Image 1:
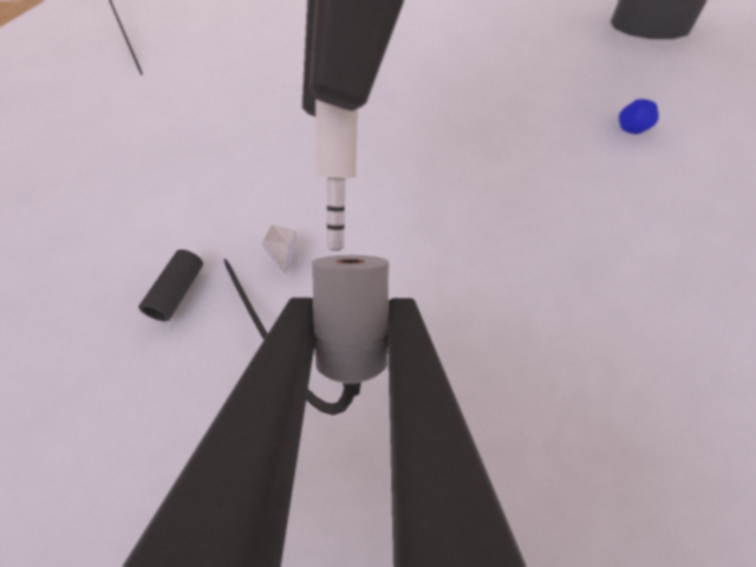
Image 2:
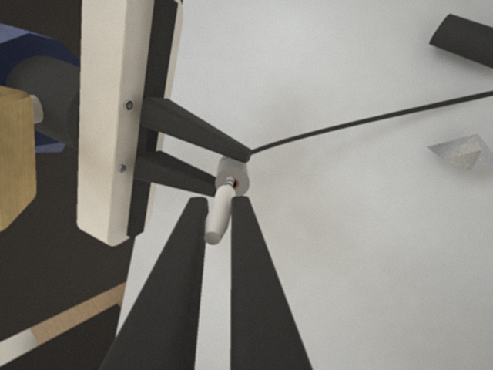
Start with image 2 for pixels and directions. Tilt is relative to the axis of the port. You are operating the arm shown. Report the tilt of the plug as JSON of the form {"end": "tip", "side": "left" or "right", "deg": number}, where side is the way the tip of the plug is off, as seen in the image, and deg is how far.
{"end": "tip", "side": "right", "deg": 6.4}

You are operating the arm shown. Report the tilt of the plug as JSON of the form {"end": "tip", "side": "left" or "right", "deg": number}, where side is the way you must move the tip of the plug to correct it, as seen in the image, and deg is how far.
{"end": "tip", "side": "left", "deg": 6.4}

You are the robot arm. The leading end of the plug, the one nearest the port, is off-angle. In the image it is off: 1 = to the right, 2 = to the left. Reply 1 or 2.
1

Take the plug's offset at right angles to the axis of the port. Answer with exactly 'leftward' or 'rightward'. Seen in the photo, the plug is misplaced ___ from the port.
leftward

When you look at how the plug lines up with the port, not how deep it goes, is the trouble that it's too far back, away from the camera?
No

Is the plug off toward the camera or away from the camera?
toward the camera
